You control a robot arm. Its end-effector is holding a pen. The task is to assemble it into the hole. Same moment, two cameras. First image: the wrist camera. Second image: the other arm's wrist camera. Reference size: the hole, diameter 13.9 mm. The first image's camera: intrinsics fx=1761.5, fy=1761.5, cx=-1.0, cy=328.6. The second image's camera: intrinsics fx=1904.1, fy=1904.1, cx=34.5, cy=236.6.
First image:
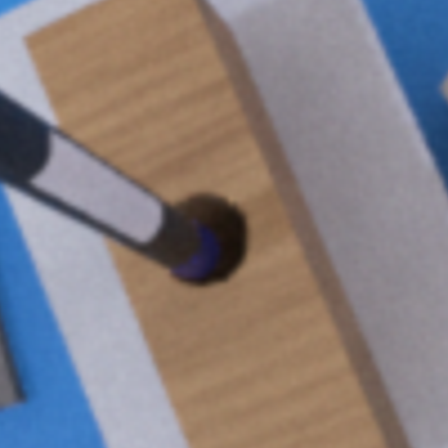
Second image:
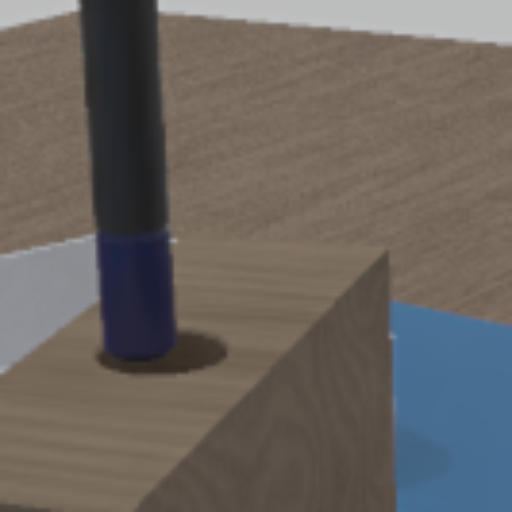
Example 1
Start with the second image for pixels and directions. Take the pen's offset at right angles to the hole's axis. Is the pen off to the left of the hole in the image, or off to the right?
It's off to the left.
